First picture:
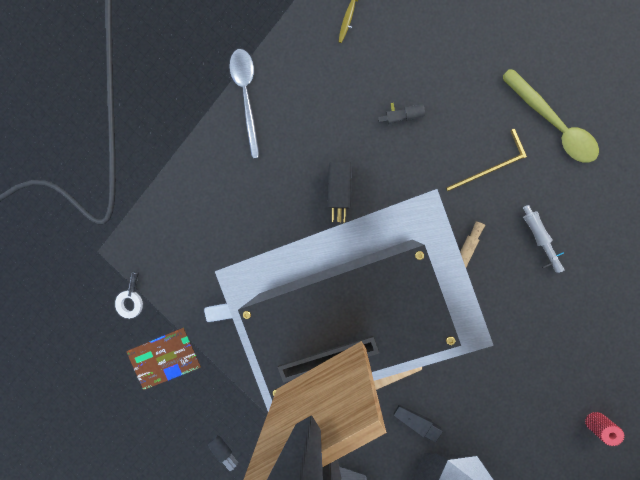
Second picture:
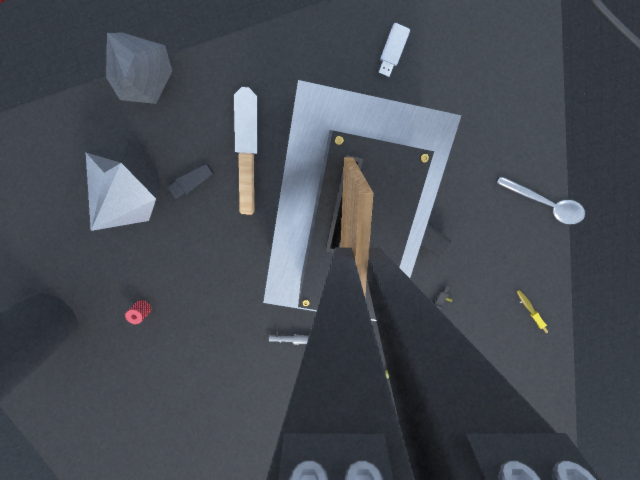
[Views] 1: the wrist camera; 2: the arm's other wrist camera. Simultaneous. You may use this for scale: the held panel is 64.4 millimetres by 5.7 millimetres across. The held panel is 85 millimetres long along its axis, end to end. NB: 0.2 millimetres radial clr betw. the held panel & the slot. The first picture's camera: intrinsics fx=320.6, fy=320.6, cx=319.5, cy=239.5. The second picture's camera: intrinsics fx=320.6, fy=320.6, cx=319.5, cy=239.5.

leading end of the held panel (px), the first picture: [320, 368]
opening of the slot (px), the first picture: [327, 360]
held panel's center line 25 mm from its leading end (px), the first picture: [318, 388]
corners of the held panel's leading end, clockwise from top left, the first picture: [276, 388], [361, 340], [365, 348], [281, 396]
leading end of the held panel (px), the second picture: [346, 206]
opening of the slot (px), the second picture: [343, 207]
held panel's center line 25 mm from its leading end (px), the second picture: [349, 218]
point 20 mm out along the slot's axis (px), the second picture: [346, 214]
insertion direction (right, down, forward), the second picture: [-0.01, -0.33, 0.94]
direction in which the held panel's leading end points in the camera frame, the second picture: [0.00, -0.40, 0.92]
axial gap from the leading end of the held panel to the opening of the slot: 10.9 mm
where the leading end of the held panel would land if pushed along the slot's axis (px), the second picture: [344, 202]
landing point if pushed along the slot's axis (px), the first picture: [322, 361]
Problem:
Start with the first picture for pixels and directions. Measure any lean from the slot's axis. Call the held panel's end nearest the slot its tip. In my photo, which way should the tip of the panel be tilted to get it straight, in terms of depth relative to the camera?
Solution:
Toward the camera
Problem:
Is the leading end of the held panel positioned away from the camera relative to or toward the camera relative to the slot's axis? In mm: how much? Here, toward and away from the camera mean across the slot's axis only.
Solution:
1.5 mm away
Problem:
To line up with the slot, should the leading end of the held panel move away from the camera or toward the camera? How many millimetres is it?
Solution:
1.5 mm toward
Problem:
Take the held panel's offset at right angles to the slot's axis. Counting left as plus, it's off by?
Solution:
2.9 mm
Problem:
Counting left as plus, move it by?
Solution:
-2.9 mm
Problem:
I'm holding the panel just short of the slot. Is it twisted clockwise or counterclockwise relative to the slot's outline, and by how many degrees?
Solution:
Counterclockwise, 10.5 degrees.
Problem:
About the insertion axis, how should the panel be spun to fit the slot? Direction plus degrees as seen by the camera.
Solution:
CW 10.5°
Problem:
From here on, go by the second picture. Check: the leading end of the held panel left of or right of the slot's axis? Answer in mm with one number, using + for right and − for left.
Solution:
0.9
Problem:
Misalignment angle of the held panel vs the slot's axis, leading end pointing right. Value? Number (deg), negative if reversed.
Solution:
0.8
